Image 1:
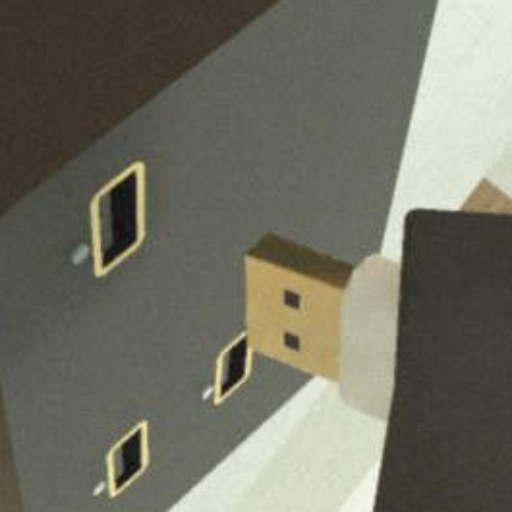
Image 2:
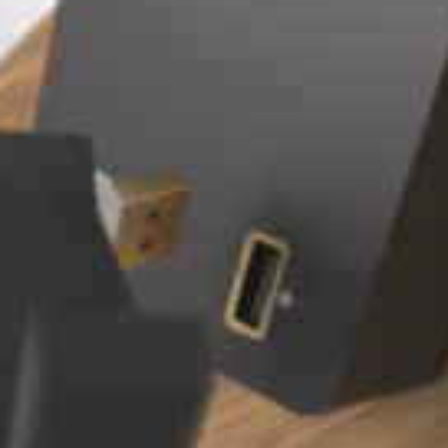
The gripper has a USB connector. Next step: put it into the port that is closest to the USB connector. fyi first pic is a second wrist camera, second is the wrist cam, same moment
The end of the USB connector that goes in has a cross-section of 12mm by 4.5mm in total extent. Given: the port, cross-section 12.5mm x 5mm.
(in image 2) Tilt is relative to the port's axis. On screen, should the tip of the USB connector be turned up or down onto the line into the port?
down
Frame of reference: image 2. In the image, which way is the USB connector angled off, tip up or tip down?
Tip up
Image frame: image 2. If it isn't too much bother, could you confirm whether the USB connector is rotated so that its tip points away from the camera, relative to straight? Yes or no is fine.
No
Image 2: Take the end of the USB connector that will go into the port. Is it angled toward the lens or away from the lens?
Toward the lens
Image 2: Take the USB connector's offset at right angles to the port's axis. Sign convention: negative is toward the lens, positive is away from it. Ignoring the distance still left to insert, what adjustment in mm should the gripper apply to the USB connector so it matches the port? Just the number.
-4
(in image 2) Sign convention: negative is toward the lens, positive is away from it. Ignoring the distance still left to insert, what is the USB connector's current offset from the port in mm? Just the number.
4
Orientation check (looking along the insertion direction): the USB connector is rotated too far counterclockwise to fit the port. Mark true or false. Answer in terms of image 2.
False
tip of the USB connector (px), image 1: (256, 290)
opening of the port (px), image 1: (118, 220)
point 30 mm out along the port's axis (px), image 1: (347, 417)
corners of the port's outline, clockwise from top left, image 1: (97, 198), (136, 167), (137, 241), (101, 270)
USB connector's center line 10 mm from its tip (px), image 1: (340, 323)
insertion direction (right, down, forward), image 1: [-0.75, -0.65, 0.16]
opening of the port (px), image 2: (256, 285)
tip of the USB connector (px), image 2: (175, 211)
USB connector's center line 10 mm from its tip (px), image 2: (112, 228)
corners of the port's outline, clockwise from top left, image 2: (254, 237), (283, 249), (258, 333), (230, 319)
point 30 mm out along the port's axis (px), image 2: (108, 306)
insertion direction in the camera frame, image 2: [0.78, -0.12, 0.62]
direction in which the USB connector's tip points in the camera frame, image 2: [0.90, -0.27, 0.35]
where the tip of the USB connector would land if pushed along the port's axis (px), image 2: (227, 207)
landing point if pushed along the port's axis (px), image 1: (176, 222)
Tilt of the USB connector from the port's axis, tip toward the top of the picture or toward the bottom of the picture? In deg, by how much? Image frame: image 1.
17° down
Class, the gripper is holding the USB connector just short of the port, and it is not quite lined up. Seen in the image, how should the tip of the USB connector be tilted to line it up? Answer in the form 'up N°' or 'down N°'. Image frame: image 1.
up 17°
